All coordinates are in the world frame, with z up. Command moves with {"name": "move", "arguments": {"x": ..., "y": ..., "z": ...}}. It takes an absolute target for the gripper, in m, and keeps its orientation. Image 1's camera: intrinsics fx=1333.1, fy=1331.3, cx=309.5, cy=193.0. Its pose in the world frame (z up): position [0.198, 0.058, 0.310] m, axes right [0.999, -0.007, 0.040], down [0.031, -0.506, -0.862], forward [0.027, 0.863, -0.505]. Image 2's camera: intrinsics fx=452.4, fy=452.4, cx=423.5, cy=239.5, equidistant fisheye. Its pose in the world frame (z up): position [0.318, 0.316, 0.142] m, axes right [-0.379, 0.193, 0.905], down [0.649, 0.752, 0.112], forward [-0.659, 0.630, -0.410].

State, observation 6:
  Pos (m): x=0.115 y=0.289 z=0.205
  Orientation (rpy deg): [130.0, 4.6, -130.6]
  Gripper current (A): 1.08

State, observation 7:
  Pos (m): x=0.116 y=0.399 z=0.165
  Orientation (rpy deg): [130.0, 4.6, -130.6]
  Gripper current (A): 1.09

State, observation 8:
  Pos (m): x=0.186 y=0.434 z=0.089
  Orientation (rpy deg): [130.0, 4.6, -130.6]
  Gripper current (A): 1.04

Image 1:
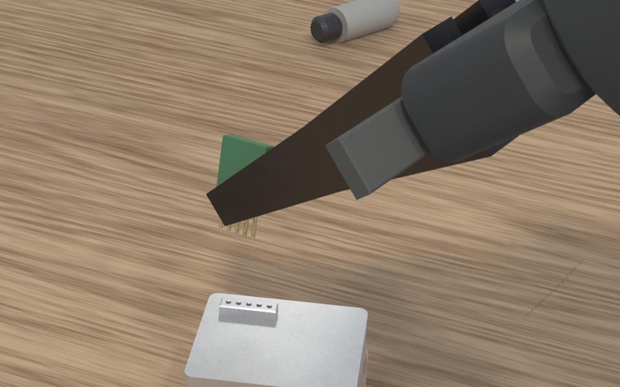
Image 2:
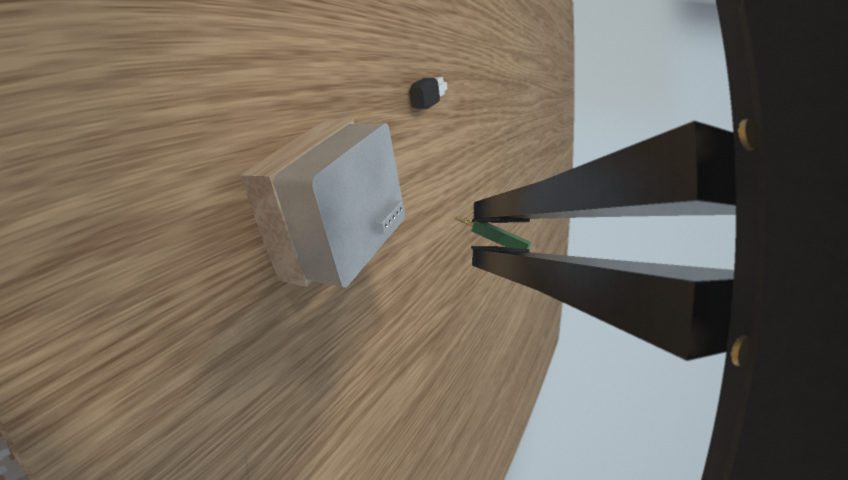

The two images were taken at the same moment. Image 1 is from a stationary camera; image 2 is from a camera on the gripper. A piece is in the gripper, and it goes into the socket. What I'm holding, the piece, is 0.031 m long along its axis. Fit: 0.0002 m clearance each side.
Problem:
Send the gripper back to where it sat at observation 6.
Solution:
{"name": "move", "arguments": {"x": 0.115, "y": 0.289, "z": 0.205}}
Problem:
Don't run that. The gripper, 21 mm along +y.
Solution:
{"name": "move", "arguments": {"x": 0.186, "y": 0.455, "z": 0.089}}
